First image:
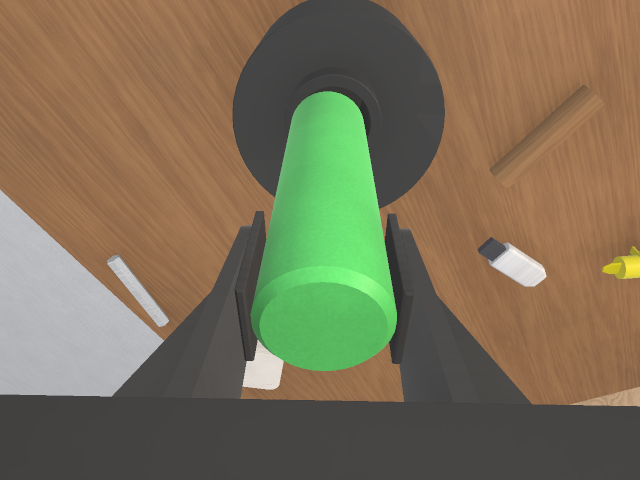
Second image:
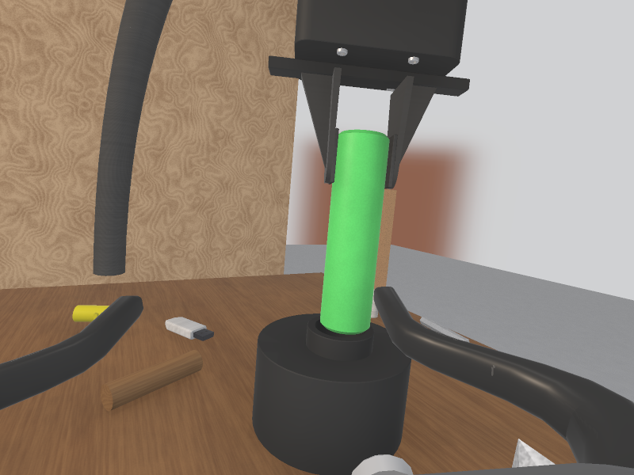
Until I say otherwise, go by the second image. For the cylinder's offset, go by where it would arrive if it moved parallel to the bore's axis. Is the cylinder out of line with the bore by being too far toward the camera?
No

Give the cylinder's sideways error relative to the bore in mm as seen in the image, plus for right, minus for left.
+2 mm

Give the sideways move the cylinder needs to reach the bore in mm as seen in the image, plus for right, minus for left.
-2 mm

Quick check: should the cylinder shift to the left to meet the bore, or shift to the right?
It should shift to the left.
